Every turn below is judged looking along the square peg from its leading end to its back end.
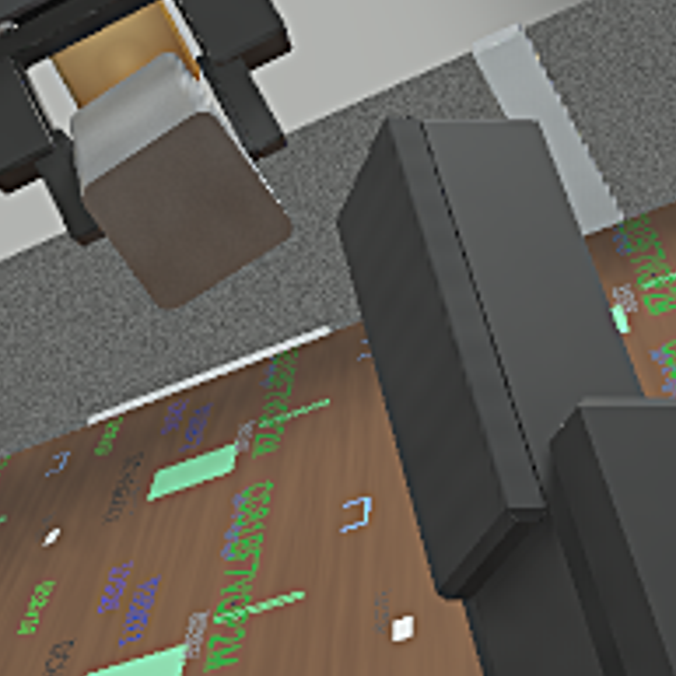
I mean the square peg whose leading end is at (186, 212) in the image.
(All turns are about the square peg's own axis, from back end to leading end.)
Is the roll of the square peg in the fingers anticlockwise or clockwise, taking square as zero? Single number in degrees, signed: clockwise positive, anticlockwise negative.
-7

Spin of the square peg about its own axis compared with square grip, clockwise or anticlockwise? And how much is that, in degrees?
Anticlockwise, 7°
